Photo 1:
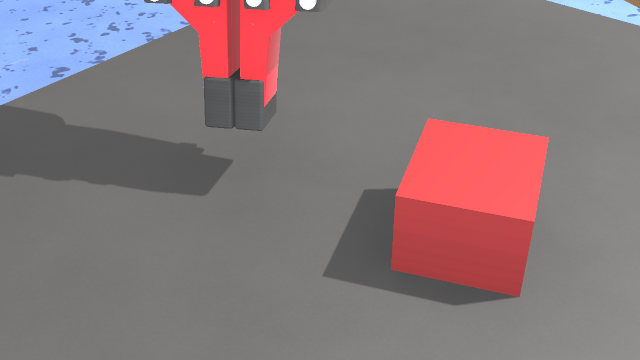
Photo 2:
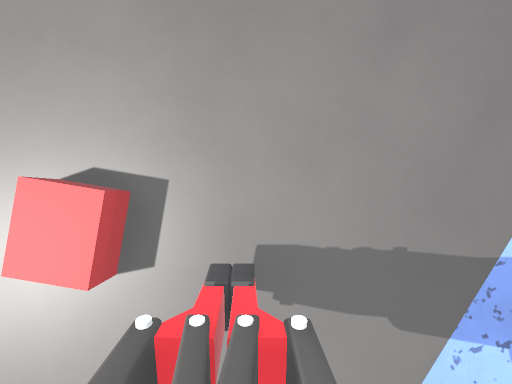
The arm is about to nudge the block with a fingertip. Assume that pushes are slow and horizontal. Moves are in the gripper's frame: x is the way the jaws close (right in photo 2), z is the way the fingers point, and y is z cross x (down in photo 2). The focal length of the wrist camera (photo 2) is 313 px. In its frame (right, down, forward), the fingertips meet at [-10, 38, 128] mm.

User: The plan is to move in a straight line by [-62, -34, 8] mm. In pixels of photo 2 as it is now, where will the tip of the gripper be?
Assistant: [80, 200]

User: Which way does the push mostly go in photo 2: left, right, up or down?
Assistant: left

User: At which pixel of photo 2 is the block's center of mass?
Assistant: [71, 229]

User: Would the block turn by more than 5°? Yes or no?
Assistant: Yes
